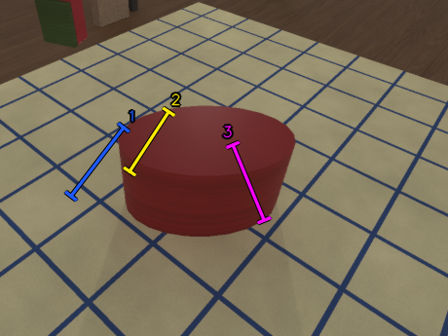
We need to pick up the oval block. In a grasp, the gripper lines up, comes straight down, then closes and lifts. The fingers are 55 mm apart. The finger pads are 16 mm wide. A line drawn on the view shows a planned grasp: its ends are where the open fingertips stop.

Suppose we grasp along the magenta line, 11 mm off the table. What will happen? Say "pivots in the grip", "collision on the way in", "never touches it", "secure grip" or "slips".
secure grip
